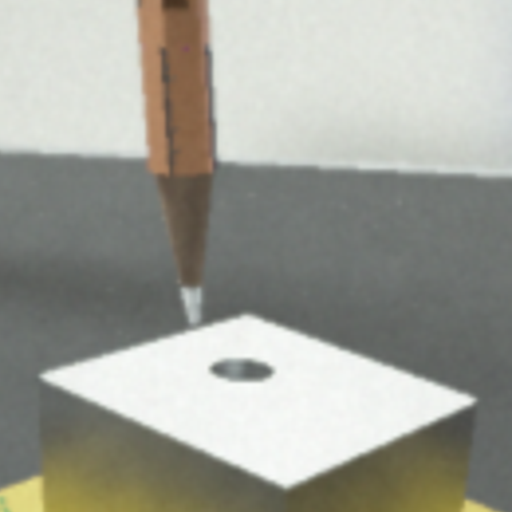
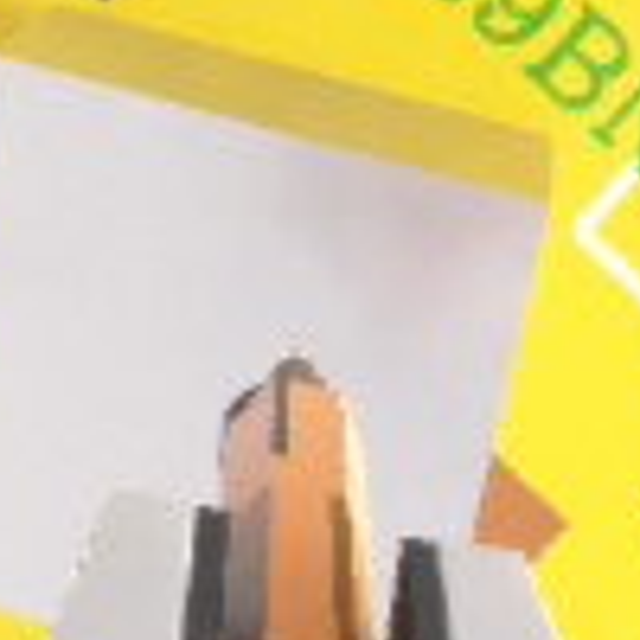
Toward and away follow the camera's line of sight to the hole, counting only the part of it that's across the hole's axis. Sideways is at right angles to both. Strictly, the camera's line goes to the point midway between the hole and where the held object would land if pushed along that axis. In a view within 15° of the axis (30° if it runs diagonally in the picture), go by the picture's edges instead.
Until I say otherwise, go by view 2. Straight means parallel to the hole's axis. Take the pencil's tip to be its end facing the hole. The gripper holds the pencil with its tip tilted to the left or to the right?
The tip is tilted to the left.
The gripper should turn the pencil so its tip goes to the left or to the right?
So the tip goes to the right.
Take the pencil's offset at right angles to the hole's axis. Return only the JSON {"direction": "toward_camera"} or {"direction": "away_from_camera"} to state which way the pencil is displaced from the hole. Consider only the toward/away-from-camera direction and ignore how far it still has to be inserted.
{"direction": "toward_camera"}
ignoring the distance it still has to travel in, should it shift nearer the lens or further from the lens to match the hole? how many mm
further from the lens, 11.3 mm
